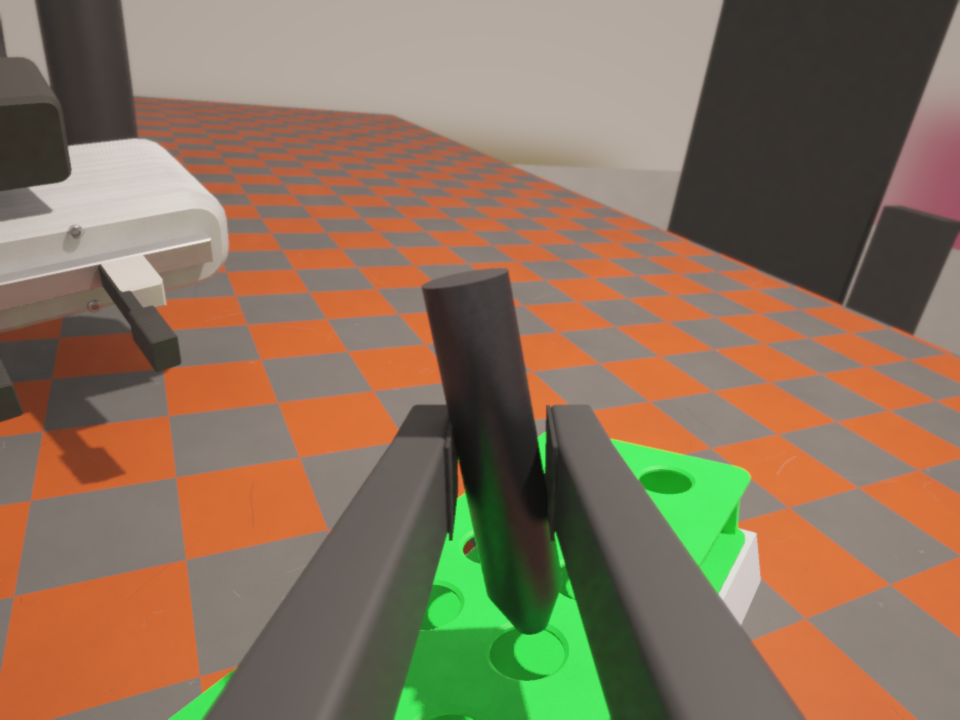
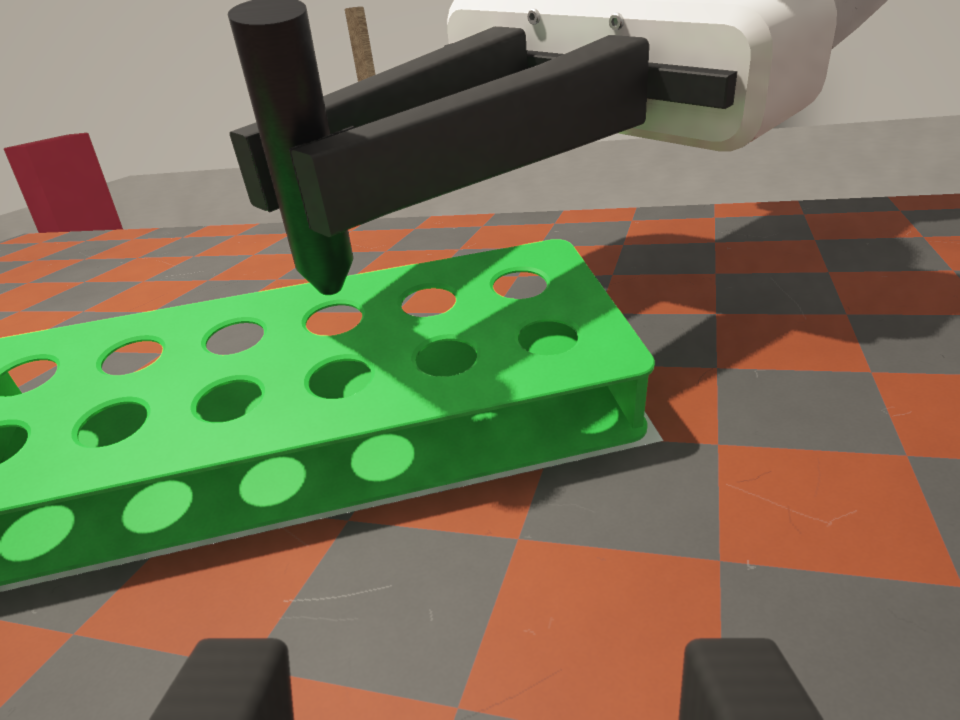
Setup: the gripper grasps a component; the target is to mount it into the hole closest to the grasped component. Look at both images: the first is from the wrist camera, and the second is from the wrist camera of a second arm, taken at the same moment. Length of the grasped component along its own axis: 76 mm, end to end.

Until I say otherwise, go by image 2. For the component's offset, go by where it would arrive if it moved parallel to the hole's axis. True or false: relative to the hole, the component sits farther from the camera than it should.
True
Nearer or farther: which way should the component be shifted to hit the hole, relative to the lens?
Nearer
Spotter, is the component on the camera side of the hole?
No
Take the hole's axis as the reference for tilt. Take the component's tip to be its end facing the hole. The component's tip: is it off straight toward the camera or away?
Away, by 8°.
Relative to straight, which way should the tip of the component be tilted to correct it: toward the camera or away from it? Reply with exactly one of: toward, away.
toward
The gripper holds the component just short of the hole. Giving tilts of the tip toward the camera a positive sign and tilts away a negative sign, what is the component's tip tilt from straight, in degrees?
-8°
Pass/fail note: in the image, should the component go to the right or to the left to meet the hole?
To the left
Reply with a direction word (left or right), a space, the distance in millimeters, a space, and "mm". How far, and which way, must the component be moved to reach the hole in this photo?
left 1 mm
